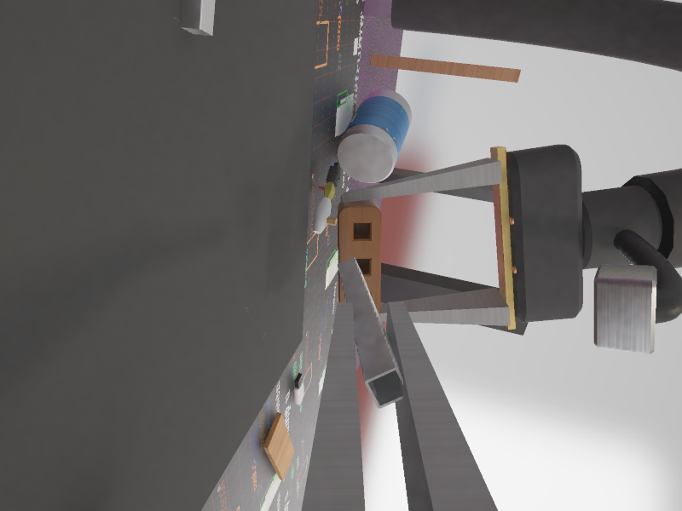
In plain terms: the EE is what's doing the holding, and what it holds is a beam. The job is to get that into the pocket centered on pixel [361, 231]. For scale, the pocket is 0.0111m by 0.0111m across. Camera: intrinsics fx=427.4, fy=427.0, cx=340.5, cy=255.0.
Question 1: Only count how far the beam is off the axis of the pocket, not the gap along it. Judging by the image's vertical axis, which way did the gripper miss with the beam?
Down

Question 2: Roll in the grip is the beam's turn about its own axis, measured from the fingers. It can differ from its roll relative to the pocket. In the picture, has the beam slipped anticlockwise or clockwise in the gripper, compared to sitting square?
anticlockwise

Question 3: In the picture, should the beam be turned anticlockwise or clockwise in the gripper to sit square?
clockwise

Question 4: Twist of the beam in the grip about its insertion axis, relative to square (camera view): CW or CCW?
CCW

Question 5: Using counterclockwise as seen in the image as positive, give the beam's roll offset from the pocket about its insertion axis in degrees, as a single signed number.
24

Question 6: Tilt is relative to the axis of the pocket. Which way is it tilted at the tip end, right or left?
left

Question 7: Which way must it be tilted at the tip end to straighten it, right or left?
right

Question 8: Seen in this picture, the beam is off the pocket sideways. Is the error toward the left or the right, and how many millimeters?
Toward the left, 9.9 mm

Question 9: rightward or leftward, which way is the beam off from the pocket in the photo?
leftward
